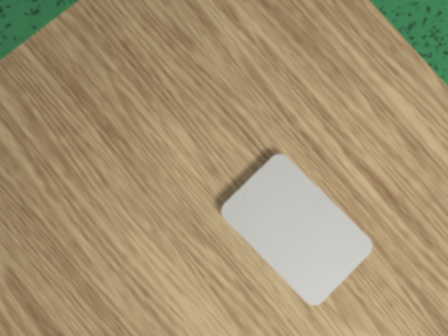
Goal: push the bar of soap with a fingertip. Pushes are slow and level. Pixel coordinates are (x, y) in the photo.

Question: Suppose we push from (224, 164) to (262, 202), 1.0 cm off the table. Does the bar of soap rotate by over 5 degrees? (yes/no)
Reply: no
